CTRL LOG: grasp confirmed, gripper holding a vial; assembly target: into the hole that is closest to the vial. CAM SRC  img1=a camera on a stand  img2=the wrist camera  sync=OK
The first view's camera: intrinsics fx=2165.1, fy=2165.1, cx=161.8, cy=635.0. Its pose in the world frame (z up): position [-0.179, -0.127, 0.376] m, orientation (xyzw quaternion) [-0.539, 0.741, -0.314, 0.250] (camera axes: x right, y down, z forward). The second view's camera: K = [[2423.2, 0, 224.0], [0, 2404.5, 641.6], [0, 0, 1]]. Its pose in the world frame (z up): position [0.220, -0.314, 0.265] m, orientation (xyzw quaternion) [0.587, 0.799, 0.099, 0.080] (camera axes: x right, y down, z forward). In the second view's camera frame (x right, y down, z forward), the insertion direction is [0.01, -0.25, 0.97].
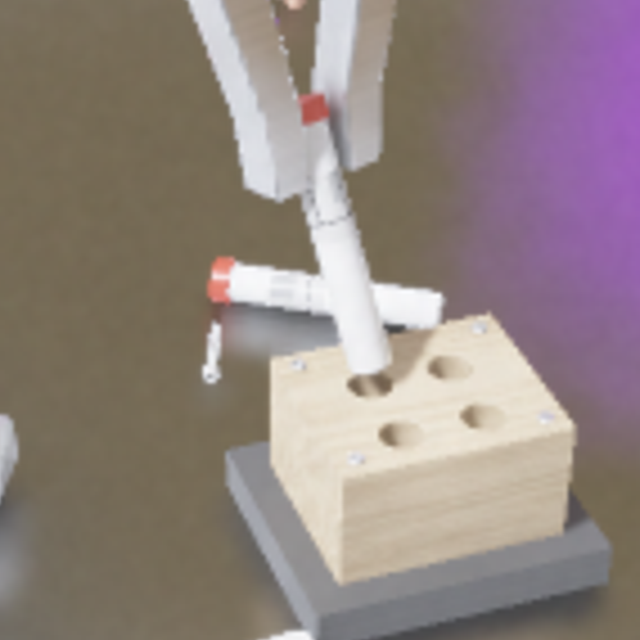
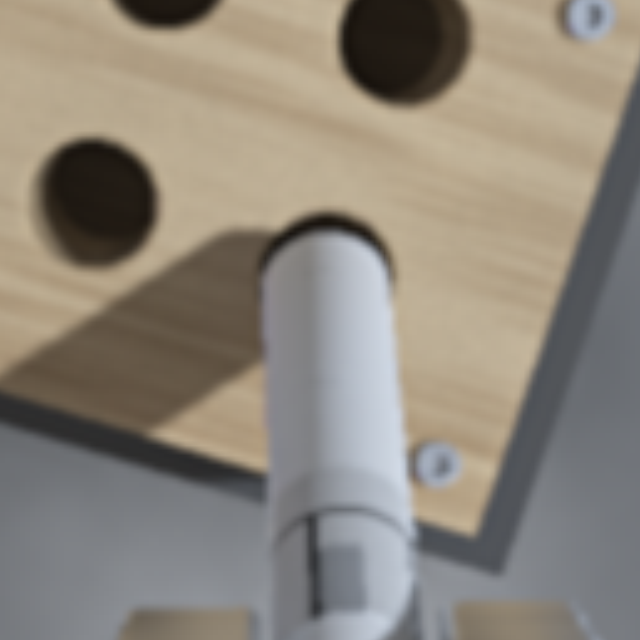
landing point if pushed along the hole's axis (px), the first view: [371, 384]
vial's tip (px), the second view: [325, 281]
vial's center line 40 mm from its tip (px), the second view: [343, 570]
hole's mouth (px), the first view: [370, 384]
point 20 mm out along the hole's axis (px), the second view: [333, 303]
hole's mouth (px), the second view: [325, 277]
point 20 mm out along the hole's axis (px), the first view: [373, 318]
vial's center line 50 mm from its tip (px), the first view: [319, 177]
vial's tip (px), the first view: [372, 367]
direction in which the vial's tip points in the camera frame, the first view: [0.30, 0.90, 0.33]
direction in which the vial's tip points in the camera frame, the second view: [0.00, -0.66, 0.75]

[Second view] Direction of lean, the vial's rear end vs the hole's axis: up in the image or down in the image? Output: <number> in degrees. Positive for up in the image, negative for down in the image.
-27

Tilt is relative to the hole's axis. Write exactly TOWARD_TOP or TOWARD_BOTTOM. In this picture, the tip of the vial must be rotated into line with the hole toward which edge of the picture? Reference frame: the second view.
TOWARD_BOTTOM
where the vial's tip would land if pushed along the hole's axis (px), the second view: [323, 274]
